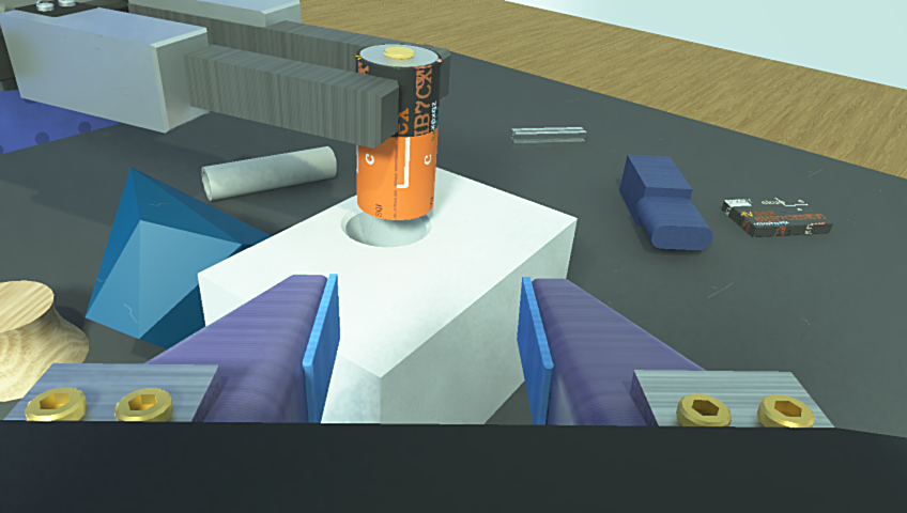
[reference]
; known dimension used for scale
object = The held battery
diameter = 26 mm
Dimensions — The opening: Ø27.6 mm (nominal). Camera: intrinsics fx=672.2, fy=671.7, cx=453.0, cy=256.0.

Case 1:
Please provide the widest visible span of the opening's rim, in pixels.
81 px
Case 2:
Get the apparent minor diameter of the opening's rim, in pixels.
40 px
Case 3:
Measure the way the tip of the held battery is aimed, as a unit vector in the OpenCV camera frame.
[-0.07, 0.85, 0.53]
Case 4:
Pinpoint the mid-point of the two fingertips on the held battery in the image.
(418, 95)
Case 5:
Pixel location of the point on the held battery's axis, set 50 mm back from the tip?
(399, 54)
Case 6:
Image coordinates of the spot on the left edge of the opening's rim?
(345, 222)
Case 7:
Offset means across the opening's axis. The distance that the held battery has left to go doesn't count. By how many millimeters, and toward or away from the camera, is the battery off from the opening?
3.5 mm away from the camera.
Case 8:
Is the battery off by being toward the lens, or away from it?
Away from the lens, 3.5 mm.
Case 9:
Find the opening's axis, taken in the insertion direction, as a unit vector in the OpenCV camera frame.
[-0.07, 0.85, 0.53]
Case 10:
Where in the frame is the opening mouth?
(386, 223)
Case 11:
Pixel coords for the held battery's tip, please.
(395, 202)
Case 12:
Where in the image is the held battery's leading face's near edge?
(395, 221)
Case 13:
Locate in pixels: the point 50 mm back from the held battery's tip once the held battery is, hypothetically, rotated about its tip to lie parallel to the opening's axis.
(399, 54)
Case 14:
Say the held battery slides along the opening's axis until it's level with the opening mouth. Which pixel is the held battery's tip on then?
(395, 218)
